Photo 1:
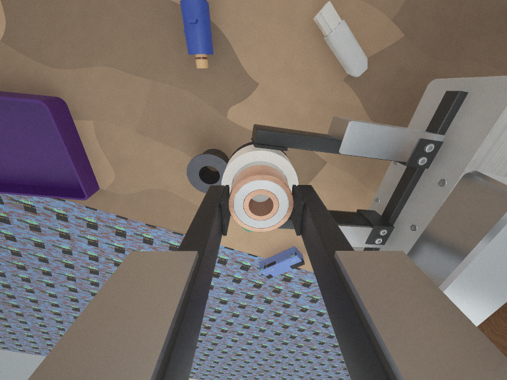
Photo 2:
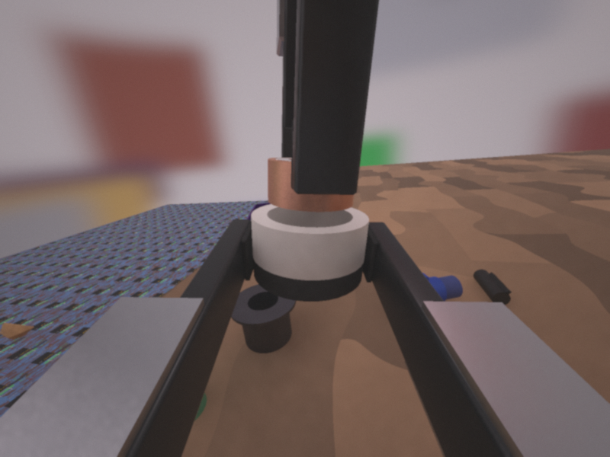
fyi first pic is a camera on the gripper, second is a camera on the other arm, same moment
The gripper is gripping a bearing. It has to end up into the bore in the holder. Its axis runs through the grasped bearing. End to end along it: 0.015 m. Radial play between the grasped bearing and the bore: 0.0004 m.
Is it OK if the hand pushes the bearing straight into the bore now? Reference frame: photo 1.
Yes. It's lined up and straight, so push it straight in.
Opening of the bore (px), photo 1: (259, 188)
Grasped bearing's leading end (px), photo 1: (260, 192)
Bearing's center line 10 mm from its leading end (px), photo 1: (260, 200)
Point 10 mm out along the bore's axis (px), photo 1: (260, 196)
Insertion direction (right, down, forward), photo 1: [0.00, -0.44, 0.90]
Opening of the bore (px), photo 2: (309, 213)
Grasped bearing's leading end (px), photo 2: (310, 201)
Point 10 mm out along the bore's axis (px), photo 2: (310, 187)
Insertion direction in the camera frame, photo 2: [-0.03, 0.95, 0.32]
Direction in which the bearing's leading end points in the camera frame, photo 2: [-0.05, 0.95, 0.32]
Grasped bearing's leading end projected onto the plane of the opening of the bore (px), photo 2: (309, 213)
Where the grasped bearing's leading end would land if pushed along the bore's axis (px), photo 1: (259, 188)
